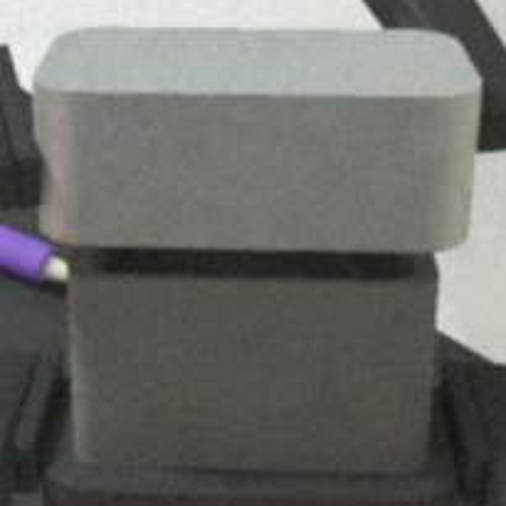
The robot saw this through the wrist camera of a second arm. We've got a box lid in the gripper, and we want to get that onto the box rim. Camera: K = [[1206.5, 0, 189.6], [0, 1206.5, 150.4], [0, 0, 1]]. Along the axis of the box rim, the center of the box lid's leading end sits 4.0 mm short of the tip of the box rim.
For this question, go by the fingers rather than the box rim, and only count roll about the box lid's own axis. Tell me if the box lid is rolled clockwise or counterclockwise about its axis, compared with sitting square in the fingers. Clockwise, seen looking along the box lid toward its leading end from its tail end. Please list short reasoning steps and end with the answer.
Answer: Across its leading end, its midline runs from (51, 199) to (458, 206)
Square in the fingers, that would run from (51, 227) to (436, 180)
So it's rolled about 20° clockwise
Final answer: clockwise

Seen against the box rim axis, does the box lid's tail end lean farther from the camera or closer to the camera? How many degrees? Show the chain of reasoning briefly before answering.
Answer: Leading end at (252, 203)
10 mm back along its center line: (254, 101)
If it were straight, that would be at (254, 101)
The difference has a component of 0.0 px farther from the camera
At about 3.45 px/mm, that's 0.0 / 3.45 = 0.0 mm
Its tail end leans asin(0.0 / 10) = 0° that way
Final answer: 0°
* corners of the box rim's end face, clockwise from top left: (87, 204), (420, 210), (444, 286), (62, 277)
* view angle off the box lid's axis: 67°
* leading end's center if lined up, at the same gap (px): (253, 203)
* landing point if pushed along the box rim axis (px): (252, 242)
